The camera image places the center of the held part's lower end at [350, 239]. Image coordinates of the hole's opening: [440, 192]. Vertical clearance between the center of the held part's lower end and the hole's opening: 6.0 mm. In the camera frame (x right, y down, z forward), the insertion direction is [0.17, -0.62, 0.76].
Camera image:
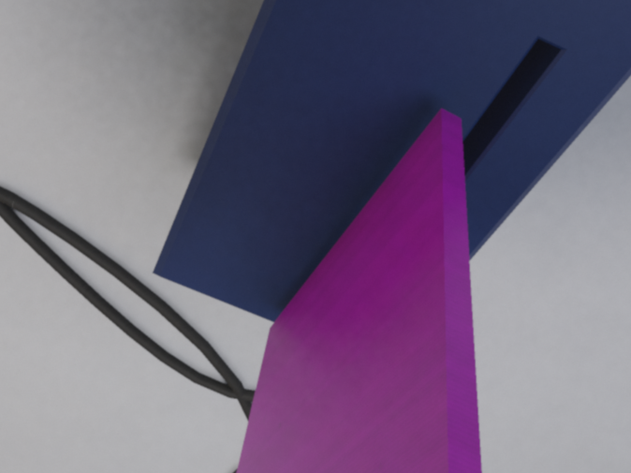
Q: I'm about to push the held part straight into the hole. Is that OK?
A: No. Twist the held part 4° counterclockwise, as seen from its tail end. Shift the held part 15 mm right and 7 mm toward the camera. Then slide it straight in.
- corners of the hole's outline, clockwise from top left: [538, 40], [562, 51], [369, 301], [352, 294]
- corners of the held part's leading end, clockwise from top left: [441, 107], [461, 117], [284, 333], [270, 327]
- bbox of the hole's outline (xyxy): [352, 40, 562, 301]
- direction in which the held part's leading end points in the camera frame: [0.18, -0.63, 0.75]
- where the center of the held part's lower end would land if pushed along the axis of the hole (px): [353, 217]
